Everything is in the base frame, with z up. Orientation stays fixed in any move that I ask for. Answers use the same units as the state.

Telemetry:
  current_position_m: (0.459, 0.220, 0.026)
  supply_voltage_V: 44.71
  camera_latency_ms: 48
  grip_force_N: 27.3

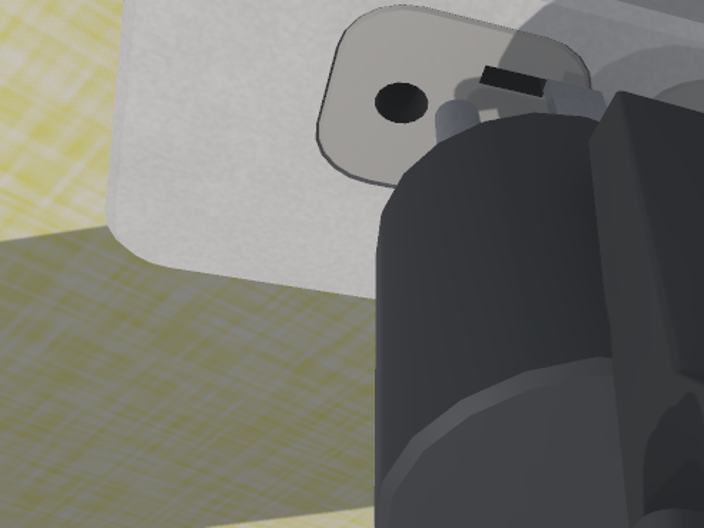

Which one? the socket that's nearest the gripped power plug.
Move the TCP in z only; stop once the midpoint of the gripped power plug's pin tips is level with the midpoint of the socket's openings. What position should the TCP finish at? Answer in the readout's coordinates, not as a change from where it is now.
(0.459, 0.220, 0.023)
